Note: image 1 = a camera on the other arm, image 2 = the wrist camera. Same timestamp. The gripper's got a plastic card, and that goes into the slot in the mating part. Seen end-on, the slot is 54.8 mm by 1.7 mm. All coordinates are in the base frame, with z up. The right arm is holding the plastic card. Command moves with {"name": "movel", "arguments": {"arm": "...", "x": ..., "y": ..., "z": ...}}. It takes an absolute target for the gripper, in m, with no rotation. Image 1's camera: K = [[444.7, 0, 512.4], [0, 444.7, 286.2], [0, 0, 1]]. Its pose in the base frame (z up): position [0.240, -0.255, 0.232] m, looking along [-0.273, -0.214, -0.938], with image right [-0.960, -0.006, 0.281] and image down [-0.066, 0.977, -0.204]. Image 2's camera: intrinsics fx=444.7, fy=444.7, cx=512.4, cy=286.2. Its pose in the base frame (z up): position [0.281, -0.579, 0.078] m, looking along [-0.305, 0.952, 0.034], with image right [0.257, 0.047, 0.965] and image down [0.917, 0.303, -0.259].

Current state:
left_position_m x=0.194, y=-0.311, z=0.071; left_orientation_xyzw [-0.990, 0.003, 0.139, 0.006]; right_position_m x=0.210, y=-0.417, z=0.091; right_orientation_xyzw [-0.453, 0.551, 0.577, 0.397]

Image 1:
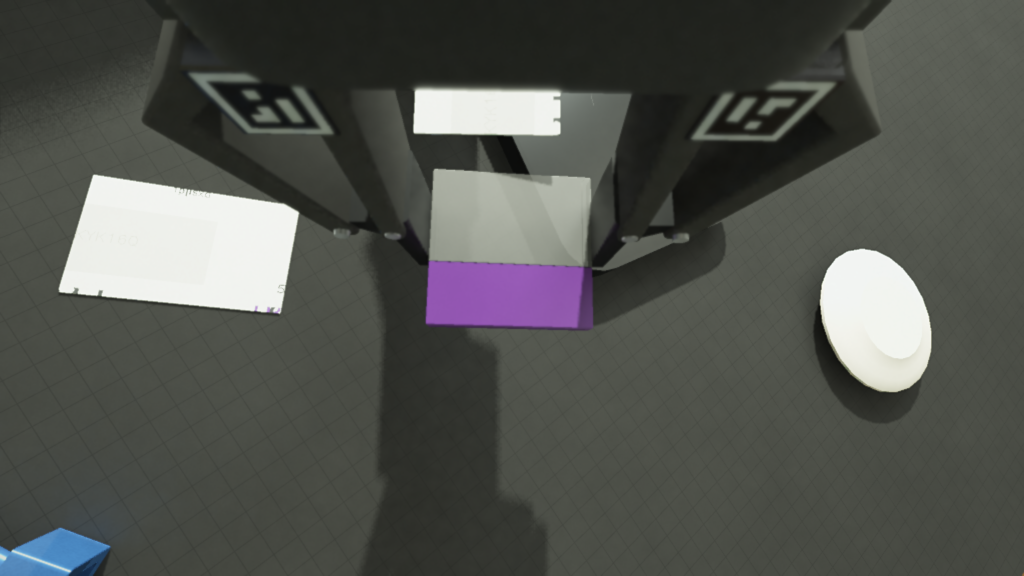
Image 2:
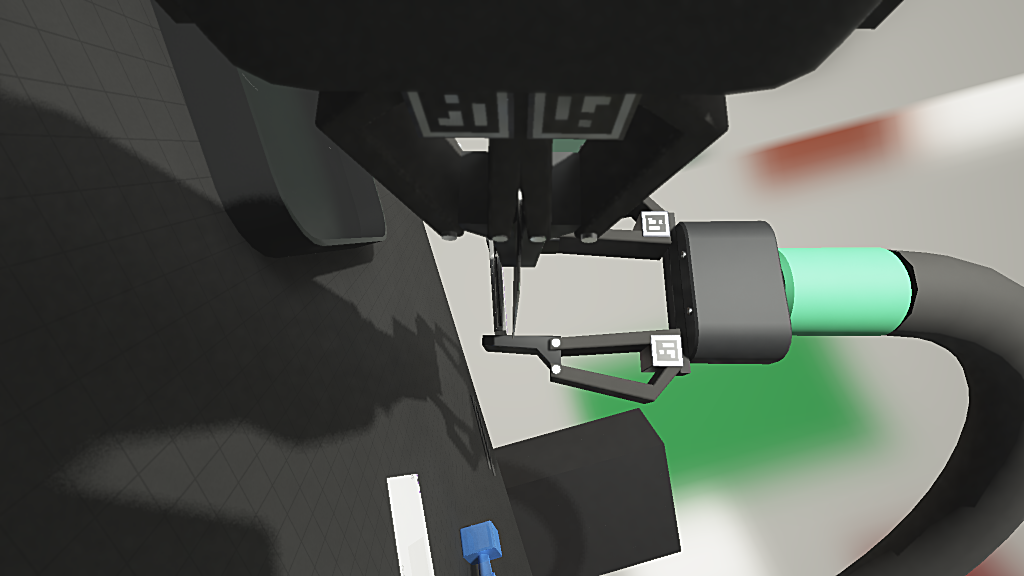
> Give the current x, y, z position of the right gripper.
x=0.210, y=-0.417, z=0.091
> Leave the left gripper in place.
{"name": "movel", "arguments": {"arm": "left", "x": 0.194, "y": -0.311, "z": 0.071}}
